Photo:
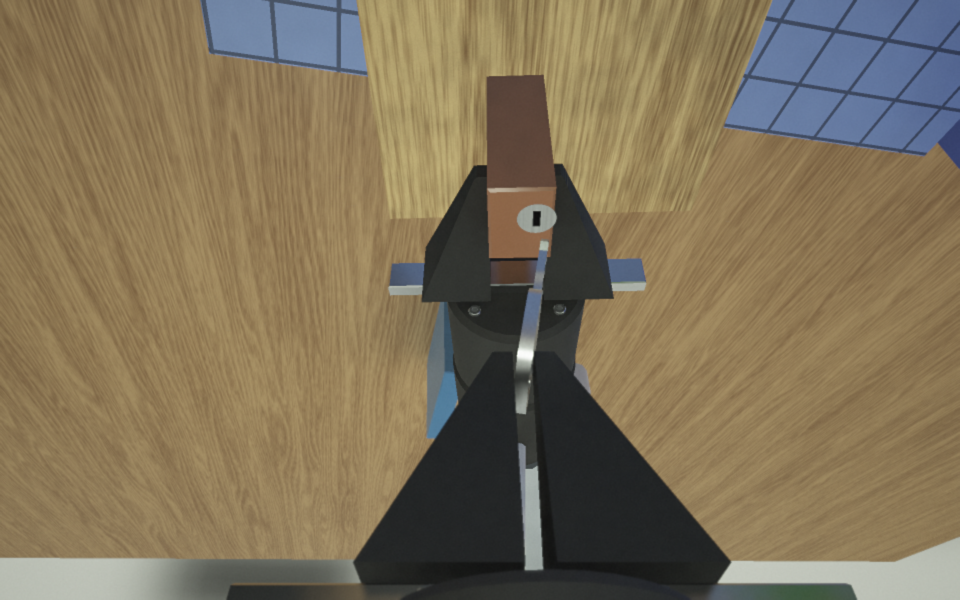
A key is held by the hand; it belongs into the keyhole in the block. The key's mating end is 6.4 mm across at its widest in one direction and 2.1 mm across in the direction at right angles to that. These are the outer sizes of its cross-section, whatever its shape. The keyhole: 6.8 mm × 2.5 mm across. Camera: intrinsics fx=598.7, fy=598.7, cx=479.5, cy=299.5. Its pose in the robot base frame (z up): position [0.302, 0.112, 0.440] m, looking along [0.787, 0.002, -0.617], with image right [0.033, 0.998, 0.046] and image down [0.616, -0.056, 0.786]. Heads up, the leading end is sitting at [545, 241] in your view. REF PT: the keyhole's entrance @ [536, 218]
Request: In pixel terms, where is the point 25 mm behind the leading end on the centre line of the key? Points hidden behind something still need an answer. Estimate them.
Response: [533, 313]
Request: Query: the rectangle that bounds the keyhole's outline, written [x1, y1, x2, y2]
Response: [532, 210, 541, 226]
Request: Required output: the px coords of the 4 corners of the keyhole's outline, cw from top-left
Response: [533, 211], [541, 210], [540, 226], [532, 226]
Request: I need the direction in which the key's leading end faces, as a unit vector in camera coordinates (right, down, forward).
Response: [0.18, -0.78, 0.60]
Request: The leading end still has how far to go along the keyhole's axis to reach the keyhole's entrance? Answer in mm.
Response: 21.6 mm
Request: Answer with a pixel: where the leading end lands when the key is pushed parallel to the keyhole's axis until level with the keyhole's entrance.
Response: [540, 189]
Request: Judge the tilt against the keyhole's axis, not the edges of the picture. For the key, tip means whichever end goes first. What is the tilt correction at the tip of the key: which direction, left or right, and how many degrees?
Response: Left, 10°
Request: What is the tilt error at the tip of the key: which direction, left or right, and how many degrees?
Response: Right, 10°
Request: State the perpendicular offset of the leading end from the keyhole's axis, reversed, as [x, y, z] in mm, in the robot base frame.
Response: [12.3, -0.6, 0.0]
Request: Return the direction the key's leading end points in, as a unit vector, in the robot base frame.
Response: [-0.01, 0.22, -0.97]
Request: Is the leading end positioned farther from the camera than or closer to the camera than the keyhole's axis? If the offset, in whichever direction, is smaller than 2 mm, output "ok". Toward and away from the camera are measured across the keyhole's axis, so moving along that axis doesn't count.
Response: closer
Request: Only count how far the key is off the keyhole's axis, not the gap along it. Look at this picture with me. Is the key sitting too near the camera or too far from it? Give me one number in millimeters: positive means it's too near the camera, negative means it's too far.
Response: +12.2 mm
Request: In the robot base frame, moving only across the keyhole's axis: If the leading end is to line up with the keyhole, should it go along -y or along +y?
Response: -y
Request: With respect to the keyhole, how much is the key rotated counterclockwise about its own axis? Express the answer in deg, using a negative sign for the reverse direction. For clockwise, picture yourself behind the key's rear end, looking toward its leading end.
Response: -1
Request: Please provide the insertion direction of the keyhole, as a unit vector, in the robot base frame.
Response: [0.00, 0.05, -1.00]
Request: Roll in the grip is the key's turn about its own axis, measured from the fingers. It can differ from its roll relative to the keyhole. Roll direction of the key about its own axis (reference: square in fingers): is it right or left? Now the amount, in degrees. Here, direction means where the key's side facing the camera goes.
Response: 0°
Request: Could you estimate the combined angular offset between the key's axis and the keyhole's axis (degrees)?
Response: 10
